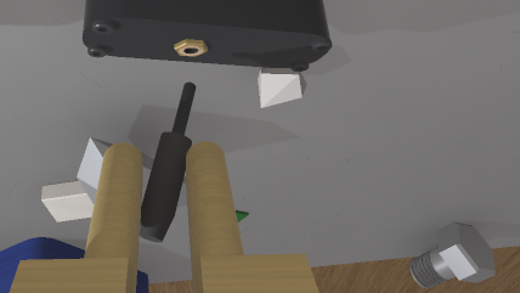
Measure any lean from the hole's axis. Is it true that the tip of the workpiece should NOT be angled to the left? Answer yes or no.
no

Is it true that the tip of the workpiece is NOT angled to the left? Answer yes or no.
yes

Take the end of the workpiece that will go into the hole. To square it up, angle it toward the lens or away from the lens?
Toward the lens

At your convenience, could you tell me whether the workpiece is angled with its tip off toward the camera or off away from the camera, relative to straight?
Away

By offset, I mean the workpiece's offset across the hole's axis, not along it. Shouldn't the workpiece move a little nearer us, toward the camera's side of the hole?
Yes
